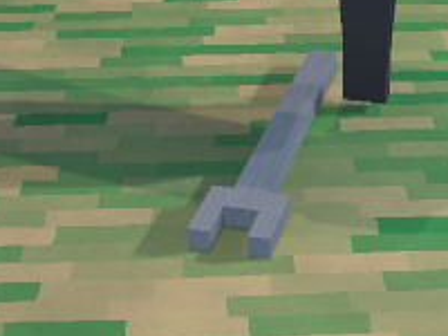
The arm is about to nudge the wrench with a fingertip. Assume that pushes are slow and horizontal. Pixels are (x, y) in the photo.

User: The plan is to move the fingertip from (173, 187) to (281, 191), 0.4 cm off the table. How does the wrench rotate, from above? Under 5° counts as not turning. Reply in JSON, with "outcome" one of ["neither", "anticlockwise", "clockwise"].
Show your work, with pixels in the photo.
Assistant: In the photo, it goes mostly right.
The center of mass is at (278, 146).
The push's line passes below the center of mass.
Pushing right, below the center of mass, turns it counterclockwise.
Answer: {"outcome": "anticlockwise"}
